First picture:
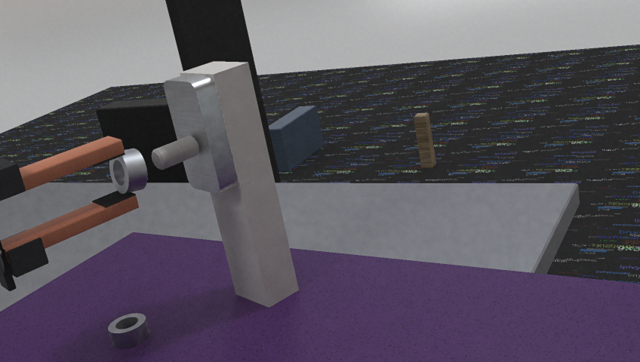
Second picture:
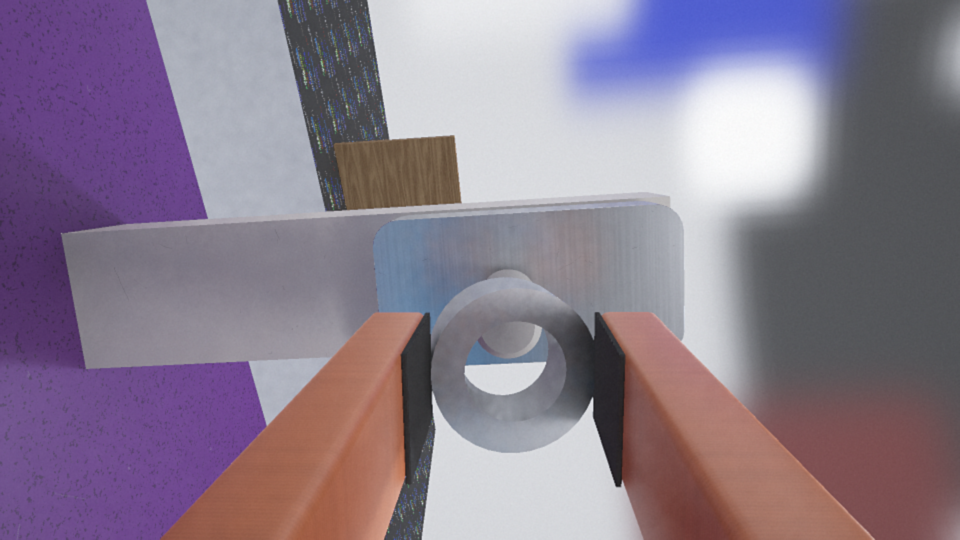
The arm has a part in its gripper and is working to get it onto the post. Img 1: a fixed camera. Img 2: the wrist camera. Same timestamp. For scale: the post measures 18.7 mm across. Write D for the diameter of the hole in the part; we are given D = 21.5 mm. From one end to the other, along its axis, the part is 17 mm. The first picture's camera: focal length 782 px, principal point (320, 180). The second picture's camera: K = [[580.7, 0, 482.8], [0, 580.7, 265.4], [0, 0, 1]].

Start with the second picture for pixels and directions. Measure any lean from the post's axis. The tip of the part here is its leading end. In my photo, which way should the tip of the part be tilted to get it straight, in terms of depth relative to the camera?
Toward the camera

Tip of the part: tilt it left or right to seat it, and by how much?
Right by 9°

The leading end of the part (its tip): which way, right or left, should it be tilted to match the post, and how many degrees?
Right, 9°

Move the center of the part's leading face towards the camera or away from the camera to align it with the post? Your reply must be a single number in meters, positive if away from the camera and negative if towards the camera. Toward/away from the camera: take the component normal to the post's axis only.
-0.0004

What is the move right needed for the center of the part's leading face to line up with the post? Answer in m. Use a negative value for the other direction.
0.0007

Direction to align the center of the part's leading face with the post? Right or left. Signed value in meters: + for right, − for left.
0.0007

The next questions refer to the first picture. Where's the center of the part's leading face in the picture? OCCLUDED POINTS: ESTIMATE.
(137, 169)

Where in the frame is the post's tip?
(156, 160)

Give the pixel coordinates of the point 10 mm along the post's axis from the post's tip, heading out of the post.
(146, 164)

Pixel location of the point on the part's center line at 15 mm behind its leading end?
(121, 172)

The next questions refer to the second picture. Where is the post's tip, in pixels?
(507, 327)

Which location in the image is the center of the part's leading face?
(503, 351)

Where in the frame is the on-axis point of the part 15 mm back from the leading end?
(514, 369)

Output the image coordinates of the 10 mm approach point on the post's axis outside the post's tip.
(507, 338)

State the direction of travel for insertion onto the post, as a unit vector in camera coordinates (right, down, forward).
[0.05, -0.17, 0.98]

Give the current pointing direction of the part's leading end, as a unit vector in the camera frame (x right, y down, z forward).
[-0.11, -0.12, 0.99]

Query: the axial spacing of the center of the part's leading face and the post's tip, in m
0.0191 m

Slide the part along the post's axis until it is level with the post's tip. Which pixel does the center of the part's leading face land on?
(504, 329)

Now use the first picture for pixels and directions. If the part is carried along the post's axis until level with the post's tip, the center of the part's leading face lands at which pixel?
(156, 161)
